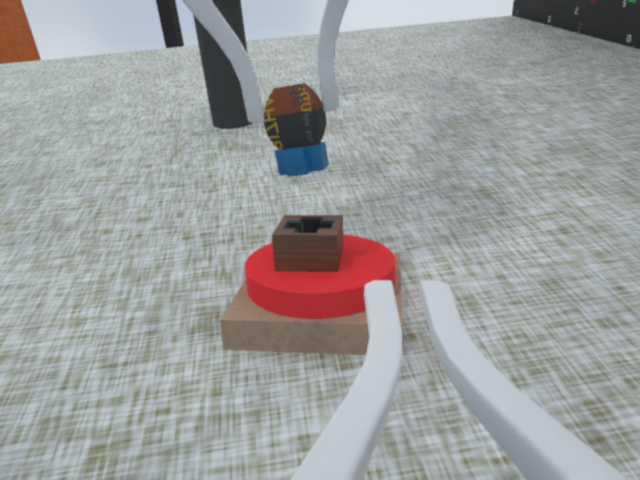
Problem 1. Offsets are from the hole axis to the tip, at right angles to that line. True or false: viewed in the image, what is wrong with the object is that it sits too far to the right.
False
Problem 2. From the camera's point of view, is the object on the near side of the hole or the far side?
The near side.
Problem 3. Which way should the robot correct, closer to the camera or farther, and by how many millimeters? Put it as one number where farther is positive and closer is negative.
+4.8 mm
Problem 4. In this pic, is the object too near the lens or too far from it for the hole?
Too near
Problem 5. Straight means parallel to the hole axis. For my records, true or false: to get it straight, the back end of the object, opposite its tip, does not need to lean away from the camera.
True
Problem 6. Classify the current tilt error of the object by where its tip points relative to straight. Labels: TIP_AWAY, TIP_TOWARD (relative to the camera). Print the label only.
TIP_TOWARD
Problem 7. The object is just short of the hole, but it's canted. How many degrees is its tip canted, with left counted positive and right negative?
-7°
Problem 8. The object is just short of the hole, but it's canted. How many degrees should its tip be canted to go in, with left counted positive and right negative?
+7°
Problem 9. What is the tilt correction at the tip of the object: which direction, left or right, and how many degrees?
Left, 7°
